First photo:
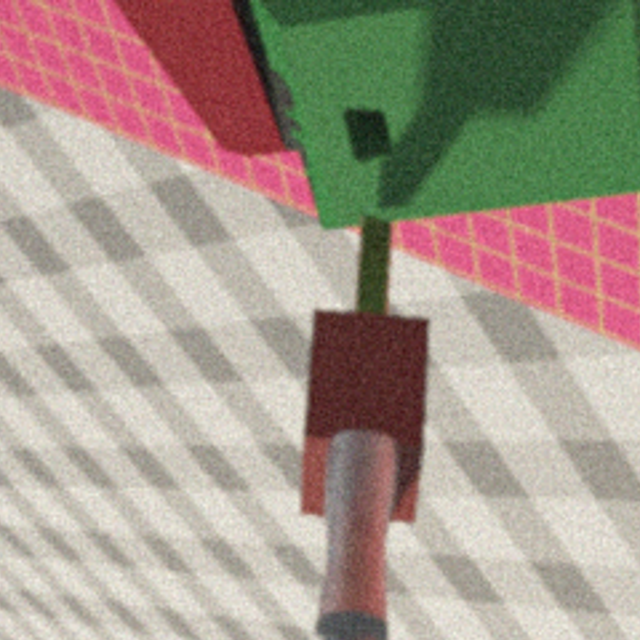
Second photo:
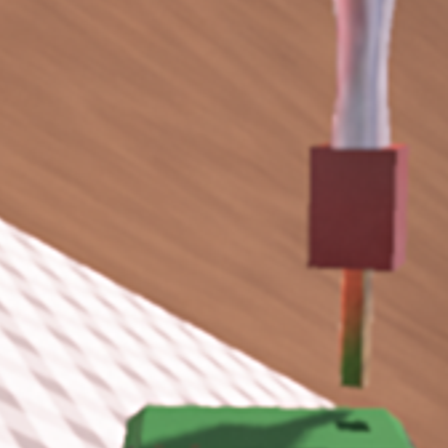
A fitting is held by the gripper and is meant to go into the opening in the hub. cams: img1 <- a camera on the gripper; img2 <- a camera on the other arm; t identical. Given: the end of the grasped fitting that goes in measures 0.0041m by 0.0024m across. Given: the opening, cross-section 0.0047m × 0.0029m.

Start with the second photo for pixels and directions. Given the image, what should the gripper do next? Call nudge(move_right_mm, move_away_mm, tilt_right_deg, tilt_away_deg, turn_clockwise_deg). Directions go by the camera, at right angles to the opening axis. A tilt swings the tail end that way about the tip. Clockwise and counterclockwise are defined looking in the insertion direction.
nudge(-0.1, -6.9, 0, 0, -15)

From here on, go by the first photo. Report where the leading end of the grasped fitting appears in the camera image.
[375, 236]

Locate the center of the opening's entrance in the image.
[368, 133]

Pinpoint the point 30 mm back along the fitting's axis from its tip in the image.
[354, 582]

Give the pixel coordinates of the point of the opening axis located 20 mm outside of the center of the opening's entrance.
[352, 356]

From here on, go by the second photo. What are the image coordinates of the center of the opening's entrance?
[352, 426]

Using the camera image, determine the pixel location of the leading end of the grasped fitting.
[354, 384]

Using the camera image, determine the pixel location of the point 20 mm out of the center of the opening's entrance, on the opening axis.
[359, 200]

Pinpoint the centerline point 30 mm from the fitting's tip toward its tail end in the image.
[362, 57]

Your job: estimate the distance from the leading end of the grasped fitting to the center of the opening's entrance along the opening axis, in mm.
2.4 mm

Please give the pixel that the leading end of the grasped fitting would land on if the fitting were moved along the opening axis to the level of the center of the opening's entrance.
[353, 409]

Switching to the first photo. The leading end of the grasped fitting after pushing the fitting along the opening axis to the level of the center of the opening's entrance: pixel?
[377, 212]
